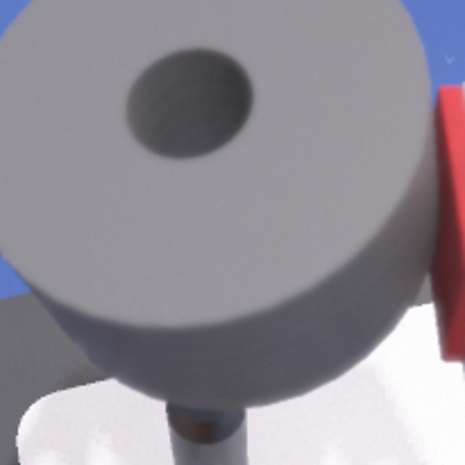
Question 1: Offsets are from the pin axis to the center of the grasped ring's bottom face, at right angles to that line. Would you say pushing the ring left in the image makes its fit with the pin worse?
No
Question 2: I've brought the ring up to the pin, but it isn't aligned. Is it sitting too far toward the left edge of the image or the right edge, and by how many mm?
The right edge, 4.2 mm
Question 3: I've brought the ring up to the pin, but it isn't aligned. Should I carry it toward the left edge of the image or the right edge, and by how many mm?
The left edge, 4.2 mm
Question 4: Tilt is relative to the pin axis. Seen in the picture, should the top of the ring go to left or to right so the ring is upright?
right
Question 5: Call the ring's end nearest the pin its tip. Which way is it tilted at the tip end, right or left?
right
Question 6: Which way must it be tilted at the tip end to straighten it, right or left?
left
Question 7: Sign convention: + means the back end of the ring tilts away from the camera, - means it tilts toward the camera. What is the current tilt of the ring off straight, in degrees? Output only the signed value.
-6
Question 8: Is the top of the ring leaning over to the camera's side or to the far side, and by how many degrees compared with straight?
To the camera's side, 6 degrees.
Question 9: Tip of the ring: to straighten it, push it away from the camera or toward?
Toward
